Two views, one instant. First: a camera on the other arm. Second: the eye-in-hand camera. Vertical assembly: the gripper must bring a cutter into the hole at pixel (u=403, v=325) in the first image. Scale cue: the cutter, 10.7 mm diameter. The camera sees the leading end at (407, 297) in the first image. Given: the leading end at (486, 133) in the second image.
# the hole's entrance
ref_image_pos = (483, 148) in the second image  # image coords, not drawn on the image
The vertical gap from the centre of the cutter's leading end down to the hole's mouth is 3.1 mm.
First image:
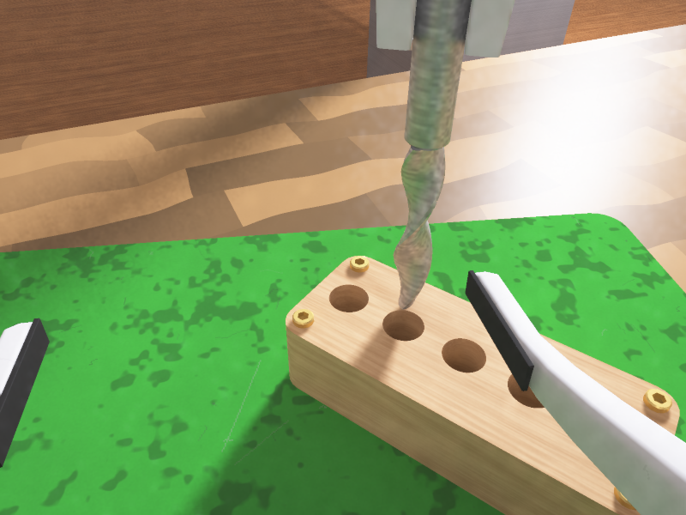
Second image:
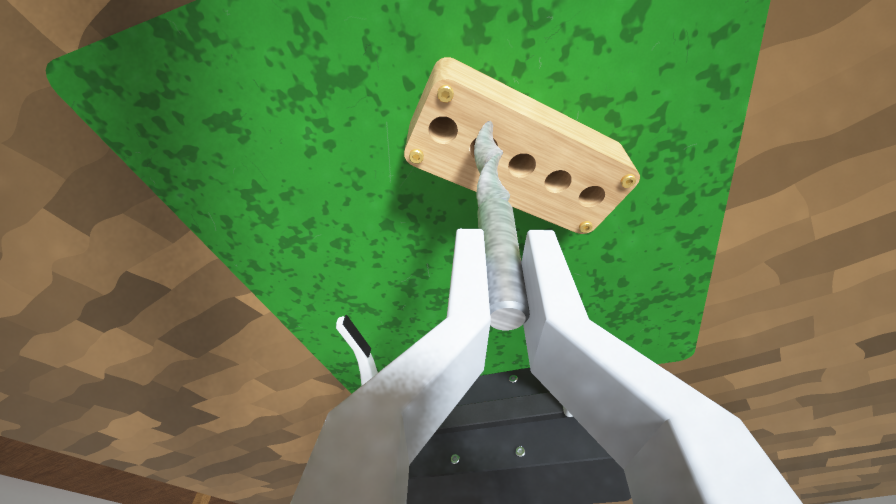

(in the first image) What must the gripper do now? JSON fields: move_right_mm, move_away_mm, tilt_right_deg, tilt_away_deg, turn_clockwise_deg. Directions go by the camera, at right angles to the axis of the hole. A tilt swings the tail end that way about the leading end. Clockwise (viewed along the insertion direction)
{"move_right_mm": -0.2, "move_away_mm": -8.5, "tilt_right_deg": 0, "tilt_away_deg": 0, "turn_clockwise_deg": 0}
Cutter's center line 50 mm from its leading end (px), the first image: (426, 144)
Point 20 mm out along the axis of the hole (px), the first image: (410, 272)
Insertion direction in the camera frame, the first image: [-0.02, 0.77, 0.64]
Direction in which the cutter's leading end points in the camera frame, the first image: [-0.01, 0.77, 0.64]
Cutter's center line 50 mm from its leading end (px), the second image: (494, 208)
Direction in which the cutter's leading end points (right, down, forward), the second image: [0.02, -0.69, 0.73]
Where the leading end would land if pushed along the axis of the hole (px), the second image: (485, 129)
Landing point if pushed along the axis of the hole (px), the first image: (406, 304)

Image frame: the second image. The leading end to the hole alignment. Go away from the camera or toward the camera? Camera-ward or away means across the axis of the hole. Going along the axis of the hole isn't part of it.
Away
